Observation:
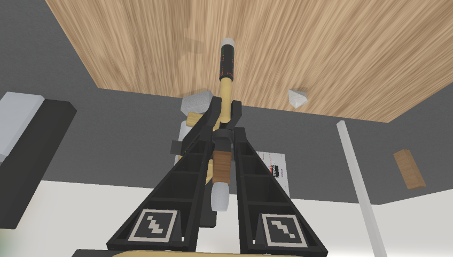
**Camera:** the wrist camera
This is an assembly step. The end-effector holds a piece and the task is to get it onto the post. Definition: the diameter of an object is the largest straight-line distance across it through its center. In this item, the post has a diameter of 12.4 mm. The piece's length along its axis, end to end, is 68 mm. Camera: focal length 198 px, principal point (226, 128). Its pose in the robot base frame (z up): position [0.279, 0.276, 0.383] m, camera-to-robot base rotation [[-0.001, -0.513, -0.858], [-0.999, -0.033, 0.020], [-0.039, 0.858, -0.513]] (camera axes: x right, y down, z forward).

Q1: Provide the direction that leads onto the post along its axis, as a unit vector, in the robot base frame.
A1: [0.10, 0.00, -0.99]

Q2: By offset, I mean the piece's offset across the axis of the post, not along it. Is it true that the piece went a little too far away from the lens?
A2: No

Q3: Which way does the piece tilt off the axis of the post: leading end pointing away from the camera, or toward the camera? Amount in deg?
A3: away, 2°
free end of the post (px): (224, 121)
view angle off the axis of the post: 63°
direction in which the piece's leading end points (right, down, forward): [0.04, -0.89, 0.46]
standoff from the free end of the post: 19.9 mm
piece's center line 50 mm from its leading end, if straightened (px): (220, 187)
